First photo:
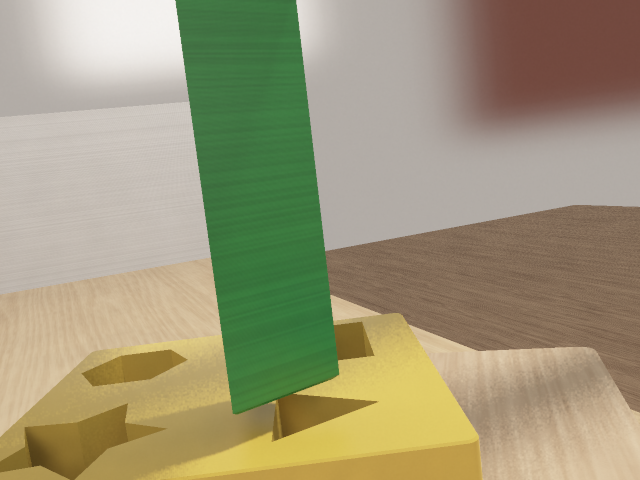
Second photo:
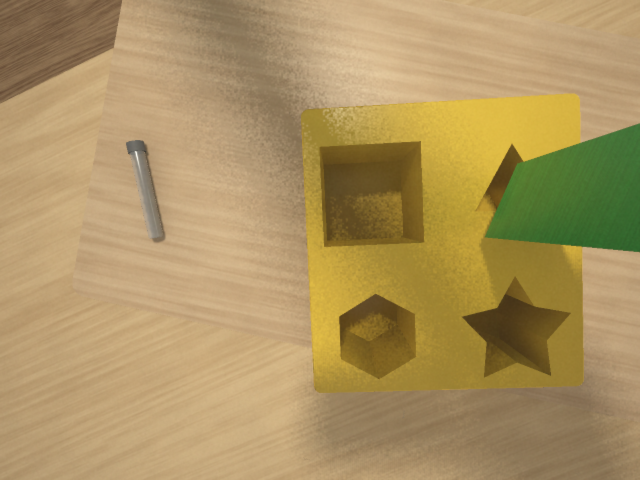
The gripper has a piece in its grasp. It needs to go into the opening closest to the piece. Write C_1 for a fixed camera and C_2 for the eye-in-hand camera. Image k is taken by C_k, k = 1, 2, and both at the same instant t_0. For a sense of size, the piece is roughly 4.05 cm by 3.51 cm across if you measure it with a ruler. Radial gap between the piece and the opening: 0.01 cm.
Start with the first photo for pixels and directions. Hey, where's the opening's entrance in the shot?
(309,410)
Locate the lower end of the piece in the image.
(270,388)
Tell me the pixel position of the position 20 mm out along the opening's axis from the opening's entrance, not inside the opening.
(302,352)
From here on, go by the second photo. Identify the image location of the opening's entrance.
(513,187)
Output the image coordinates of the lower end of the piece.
(521,209)
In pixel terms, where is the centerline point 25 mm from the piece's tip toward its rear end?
(547,207)
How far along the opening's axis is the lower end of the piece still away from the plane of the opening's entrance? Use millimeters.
9.2 mm
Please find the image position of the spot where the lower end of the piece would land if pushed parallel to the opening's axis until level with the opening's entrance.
(512,210)
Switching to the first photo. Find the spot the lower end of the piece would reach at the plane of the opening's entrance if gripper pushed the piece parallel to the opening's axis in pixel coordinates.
(273,414)
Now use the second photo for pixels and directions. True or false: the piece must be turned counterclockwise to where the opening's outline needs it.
False
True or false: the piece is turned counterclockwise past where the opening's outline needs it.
True
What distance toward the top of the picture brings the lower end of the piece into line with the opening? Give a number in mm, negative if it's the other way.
11.9
